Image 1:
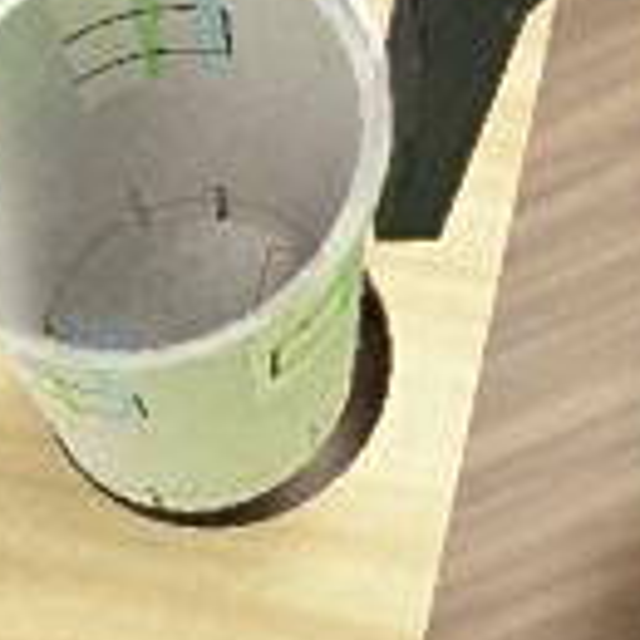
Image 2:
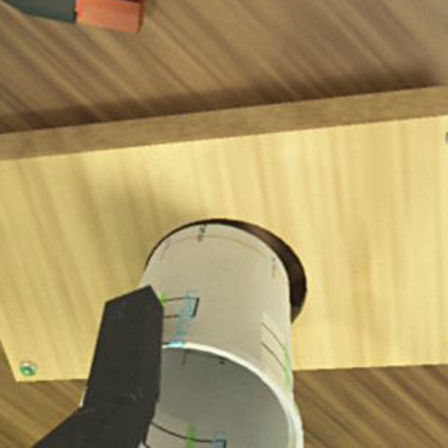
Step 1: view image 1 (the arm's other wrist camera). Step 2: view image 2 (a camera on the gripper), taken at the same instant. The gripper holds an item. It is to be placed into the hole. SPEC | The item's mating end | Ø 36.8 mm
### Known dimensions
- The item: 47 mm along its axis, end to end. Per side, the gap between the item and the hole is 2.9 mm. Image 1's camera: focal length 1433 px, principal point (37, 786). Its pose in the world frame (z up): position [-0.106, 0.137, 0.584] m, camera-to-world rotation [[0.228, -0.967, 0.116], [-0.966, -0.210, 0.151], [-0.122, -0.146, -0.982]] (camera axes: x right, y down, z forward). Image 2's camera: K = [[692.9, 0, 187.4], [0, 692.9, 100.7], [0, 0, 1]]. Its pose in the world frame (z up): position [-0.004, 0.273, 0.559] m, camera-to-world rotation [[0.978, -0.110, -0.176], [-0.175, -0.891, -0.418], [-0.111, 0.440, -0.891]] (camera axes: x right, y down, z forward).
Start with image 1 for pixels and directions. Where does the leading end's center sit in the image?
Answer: (197, 362)

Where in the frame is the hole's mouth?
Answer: (214, 359)

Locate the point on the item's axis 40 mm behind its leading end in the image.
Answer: (148, 177)

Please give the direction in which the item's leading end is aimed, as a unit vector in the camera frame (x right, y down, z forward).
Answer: [0.22, 0.14, 0.97]

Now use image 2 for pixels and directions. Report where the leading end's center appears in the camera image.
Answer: (216, 286)

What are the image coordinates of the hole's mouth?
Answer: (224, 285)

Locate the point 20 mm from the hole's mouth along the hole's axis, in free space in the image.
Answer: (219, 343)

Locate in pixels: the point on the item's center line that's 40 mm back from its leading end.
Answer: (193, 405)

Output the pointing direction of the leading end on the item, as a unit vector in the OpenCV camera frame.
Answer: [0.15, -0.36, 0.92]

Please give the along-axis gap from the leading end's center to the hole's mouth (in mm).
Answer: 2.3 mm

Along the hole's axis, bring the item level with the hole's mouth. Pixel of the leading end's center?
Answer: (217, 281)

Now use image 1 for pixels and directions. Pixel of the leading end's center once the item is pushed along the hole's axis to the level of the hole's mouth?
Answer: (197, 370)

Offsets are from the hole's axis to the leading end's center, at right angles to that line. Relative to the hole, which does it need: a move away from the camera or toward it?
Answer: away

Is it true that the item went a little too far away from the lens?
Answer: No

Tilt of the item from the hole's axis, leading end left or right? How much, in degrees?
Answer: right, 5.7°

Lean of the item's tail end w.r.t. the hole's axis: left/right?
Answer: left

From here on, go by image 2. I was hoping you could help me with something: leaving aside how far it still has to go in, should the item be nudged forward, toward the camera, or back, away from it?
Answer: back

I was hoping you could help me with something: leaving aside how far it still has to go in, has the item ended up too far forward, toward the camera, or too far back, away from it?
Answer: forward
